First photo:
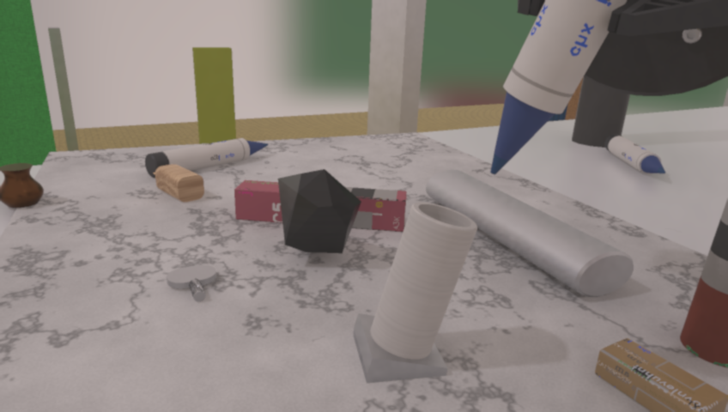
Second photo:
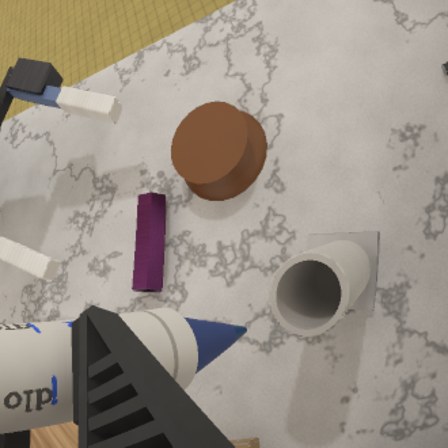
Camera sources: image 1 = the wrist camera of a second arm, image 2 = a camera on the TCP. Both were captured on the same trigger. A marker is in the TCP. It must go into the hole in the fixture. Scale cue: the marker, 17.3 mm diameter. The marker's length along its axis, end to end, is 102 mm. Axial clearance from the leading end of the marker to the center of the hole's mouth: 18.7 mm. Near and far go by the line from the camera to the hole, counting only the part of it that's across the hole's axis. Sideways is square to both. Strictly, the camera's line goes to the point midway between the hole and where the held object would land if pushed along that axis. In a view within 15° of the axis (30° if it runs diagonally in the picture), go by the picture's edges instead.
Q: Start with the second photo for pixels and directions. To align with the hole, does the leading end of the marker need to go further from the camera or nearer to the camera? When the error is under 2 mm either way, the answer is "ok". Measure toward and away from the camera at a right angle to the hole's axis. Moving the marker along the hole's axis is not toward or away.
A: nearer
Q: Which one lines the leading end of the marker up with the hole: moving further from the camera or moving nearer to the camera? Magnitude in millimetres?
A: 11.1 mm nearer
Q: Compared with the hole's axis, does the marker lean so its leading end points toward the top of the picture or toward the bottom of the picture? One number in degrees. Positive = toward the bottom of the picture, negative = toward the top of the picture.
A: 8
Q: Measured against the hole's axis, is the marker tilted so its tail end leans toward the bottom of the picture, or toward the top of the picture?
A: up
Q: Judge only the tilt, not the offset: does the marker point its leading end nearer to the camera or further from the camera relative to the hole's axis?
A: nearer
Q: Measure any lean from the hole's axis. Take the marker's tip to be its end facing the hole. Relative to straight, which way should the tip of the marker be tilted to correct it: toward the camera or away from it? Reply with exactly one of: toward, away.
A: away
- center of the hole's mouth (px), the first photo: (444, 215)
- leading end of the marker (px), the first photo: (493, 173)
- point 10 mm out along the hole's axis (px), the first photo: (455, 186)
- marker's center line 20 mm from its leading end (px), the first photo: (525, 112)
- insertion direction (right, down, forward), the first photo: [-0.28, 0.92, 0.28]
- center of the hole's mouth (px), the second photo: (308, 295)
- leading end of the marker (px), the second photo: (244, 330)
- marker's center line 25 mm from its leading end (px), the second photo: (162, 352)
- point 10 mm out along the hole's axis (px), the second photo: (297, 302)
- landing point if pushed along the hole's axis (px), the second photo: (271, 314)
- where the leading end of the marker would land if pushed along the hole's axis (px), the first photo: (471, 230)
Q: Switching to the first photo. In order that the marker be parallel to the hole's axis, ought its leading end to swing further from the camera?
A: no
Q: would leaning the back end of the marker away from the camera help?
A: yes
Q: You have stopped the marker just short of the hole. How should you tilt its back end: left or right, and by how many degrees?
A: Left, 7°
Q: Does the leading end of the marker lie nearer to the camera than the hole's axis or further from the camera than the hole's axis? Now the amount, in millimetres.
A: 6.2 mm nearer
